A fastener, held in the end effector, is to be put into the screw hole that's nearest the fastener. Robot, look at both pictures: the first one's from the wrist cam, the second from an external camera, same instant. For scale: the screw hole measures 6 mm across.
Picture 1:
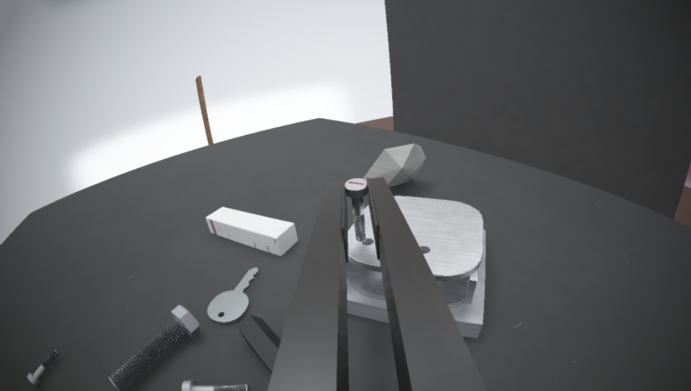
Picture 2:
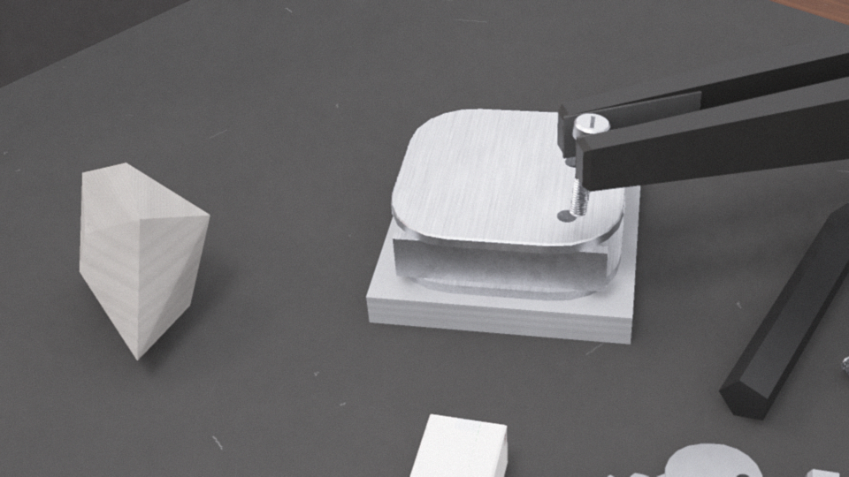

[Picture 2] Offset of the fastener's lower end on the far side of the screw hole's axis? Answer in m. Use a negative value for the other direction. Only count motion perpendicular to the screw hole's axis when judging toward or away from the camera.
-0.002
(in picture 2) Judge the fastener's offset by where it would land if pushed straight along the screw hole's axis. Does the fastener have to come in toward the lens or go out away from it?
out
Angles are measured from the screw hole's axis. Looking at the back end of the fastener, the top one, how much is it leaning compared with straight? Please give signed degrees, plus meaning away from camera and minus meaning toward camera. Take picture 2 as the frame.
+2°
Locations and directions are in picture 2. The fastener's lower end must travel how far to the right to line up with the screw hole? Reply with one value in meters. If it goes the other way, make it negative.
-0.003
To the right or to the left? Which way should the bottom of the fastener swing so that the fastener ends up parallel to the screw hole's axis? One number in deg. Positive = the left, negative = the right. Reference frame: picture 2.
-6
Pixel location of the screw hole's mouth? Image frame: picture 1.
(367, 241)
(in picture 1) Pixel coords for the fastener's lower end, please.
(360, 238)
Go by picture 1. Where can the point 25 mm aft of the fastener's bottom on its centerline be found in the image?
(356, 192)
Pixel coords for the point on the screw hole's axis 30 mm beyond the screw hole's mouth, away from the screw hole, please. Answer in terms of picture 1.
(363, 183)
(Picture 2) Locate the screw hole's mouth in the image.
(567, 216)
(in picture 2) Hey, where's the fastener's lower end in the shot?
(577, 211)
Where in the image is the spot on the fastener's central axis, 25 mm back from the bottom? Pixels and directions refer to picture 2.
(590, 136)
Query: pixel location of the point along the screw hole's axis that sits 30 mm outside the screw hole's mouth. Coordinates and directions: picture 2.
(569, 128)
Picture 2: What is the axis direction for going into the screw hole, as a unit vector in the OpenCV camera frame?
[0.06, 0.78, 0.63]
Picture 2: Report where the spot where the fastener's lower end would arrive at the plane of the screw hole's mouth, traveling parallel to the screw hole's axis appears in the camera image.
(577, 221)
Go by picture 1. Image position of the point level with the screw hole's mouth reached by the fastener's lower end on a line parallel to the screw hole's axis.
(361, 244)
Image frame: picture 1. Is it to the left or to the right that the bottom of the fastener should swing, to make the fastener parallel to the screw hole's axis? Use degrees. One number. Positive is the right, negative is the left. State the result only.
0
